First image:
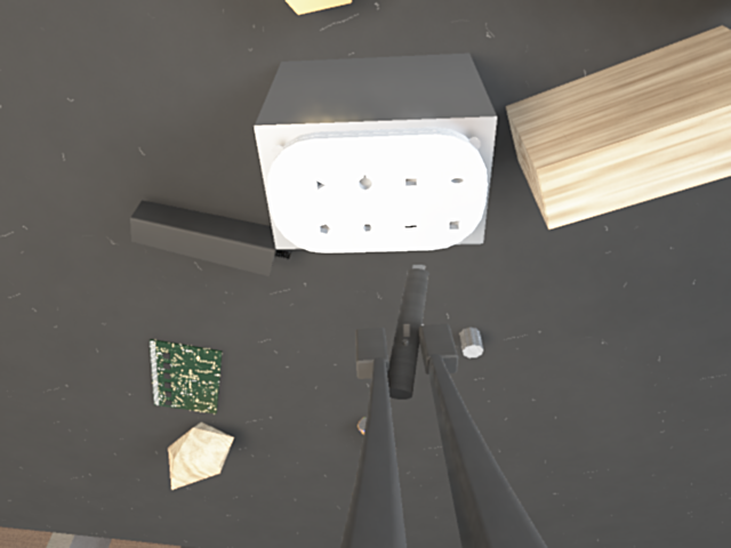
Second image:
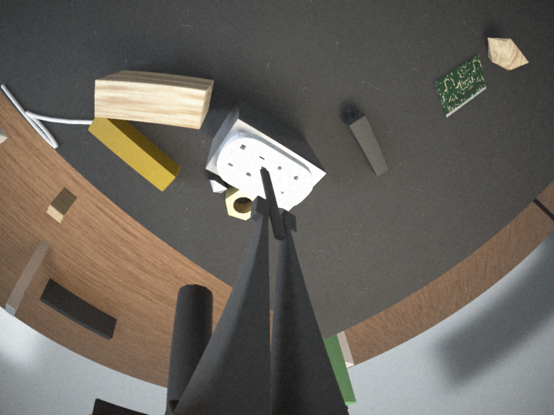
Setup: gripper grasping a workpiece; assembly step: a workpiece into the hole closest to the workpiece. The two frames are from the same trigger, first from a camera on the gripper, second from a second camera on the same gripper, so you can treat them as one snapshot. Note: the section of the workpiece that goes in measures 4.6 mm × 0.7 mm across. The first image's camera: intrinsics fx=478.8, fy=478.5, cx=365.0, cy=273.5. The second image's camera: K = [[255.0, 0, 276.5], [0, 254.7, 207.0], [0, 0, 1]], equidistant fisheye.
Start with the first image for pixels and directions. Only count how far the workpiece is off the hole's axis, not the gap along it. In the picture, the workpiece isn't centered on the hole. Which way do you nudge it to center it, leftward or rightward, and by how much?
Leftward, 1.4 mm
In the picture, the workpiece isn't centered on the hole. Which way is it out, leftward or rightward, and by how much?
Rightward, 1.4 mm
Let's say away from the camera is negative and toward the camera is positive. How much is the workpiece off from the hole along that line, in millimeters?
-5.0 mm
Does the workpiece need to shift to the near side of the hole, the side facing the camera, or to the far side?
near
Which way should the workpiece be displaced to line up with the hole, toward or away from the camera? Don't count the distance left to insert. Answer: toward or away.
toward
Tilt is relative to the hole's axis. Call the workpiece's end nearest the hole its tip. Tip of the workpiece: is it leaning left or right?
Right.
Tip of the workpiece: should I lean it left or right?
Left.
